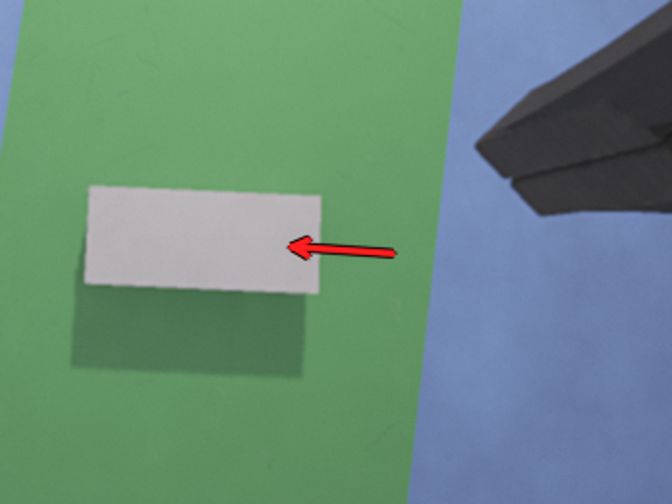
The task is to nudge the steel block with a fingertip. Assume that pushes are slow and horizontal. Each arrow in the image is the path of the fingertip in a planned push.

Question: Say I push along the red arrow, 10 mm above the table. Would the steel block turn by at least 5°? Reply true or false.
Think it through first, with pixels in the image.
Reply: The push goes from (392, 253) to (292, 246).
In the image, it goes mostly left.
The center of mass is at (201, 240).
The push's line passes through the center of mass.
Pushing left, through the center of mass, slides it with almost no turn.
Answer: false
